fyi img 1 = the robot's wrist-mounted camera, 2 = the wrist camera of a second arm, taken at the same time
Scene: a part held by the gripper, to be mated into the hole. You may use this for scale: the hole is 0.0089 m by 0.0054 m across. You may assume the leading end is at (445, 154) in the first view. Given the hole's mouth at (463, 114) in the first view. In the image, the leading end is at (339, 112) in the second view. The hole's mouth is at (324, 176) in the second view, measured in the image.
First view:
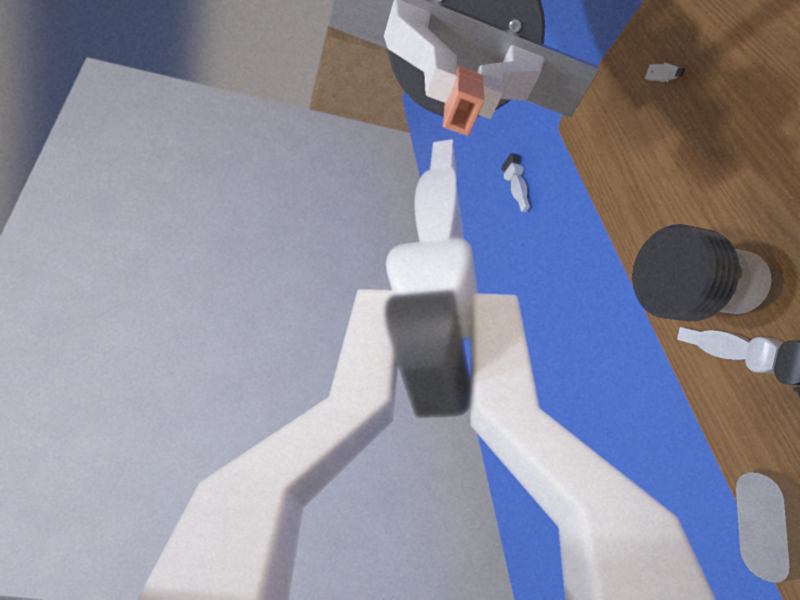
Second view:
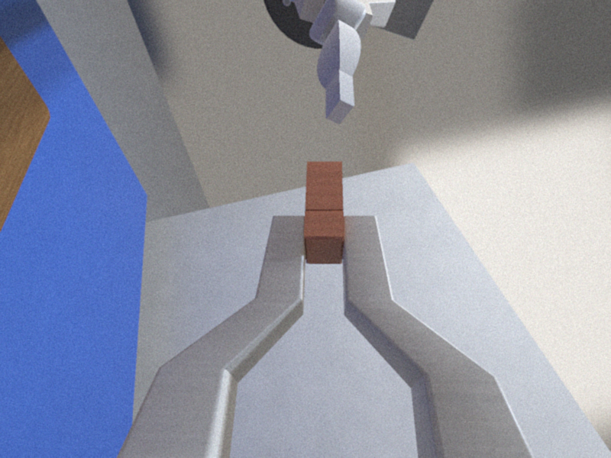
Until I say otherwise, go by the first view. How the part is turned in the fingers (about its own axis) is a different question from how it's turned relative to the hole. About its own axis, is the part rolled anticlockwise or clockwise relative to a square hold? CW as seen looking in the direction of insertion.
anticlockwise
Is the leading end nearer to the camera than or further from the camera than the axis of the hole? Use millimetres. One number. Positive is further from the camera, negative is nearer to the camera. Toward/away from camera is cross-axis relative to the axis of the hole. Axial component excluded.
-0.6
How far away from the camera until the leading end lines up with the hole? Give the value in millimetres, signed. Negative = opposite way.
+0.6
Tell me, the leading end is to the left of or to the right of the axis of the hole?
left
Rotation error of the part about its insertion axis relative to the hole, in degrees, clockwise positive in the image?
-30
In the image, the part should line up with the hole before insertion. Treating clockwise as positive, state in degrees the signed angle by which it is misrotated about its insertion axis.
-30°
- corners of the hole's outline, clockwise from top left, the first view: (461, 98), (477, 104), (465, 130), (450, 124)
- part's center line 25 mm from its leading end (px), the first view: (441, 203)
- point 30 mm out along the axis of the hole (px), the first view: (462, 159)
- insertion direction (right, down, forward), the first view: [0.10, -0.68, 0.72]
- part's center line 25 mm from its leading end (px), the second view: (338, 67)
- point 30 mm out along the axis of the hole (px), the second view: (324, 106)
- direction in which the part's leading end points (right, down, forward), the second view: [-0.04, 0.82, -0.57]
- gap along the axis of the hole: 28.2 mm
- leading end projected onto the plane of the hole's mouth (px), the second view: (341, 179)
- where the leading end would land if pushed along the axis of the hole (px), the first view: (447, 113)
